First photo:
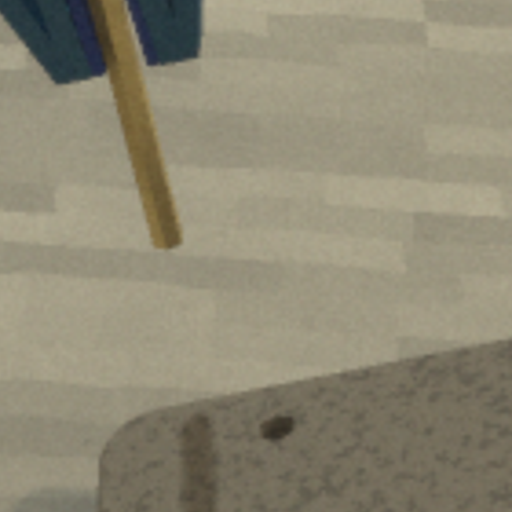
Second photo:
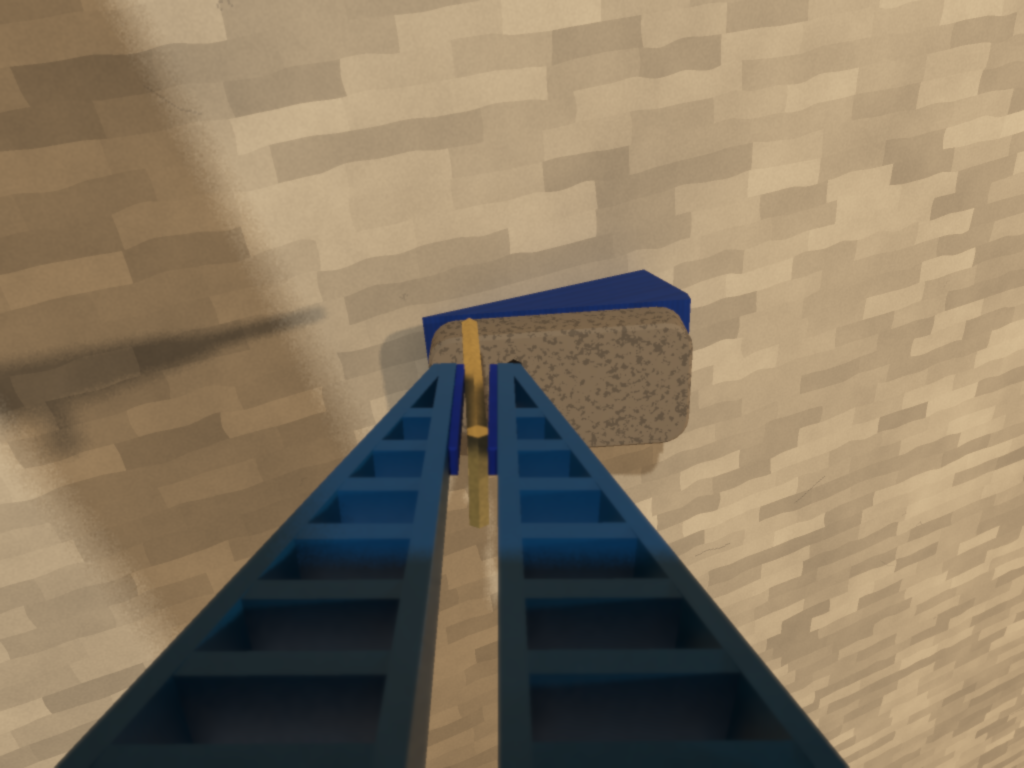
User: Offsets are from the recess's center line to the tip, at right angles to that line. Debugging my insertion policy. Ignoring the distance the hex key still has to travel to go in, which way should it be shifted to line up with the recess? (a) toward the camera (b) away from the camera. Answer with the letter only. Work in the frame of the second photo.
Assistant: b

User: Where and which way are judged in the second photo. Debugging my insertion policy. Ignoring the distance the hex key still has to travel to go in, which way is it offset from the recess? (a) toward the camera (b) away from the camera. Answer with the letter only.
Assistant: a

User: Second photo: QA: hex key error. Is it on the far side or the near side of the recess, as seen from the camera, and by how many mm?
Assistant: Near side, 20.7 mm

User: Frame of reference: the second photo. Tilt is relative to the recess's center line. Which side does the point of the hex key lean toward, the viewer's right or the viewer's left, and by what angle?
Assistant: The viewer's left, 4°

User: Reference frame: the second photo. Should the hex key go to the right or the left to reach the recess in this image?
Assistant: The right
